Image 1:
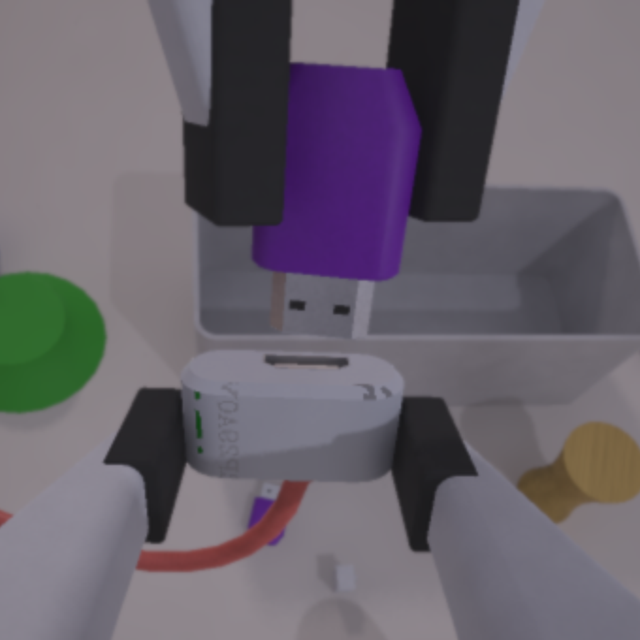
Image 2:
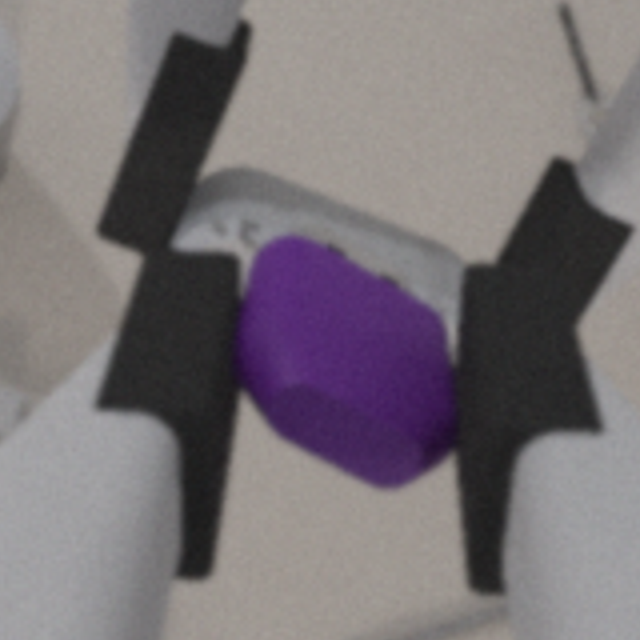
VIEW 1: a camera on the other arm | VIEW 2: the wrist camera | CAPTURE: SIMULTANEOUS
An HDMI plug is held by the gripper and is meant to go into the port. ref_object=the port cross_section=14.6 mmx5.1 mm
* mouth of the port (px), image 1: (306, 362)
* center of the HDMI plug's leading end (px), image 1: (318, 331)
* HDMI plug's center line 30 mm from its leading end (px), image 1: (341, 92)
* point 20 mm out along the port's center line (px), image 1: (312, 245)
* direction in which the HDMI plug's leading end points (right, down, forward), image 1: [-0.06, 0.85, 0.52]
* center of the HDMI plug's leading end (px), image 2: (351, 265)
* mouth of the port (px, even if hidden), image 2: (300, 340)
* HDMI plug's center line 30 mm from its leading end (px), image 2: (345, 420)
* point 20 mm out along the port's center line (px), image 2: (297, 434)
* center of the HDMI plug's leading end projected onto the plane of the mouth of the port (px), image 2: (349, 220)
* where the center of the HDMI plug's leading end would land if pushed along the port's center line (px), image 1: (313, 402)
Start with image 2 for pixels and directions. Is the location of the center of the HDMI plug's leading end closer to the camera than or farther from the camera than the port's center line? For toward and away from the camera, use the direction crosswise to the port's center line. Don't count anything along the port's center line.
closer
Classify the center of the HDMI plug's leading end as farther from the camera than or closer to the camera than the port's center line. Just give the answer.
closer
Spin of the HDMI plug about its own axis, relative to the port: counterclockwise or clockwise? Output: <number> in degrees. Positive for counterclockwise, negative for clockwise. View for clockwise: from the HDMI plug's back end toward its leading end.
-7
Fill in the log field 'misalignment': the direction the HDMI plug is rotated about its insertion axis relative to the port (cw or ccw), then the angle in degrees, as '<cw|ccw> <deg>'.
cw 7
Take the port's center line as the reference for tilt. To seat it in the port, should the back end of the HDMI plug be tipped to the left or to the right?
right
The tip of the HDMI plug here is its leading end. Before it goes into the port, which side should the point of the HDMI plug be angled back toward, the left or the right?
It should be angled back toward the left.
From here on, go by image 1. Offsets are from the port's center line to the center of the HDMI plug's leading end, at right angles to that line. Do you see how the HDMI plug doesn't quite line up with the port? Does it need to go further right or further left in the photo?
It needs to go further left.
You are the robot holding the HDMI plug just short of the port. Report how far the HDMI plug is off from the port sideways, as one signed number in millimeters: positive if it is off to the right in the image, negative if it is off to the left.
+1.6 mm
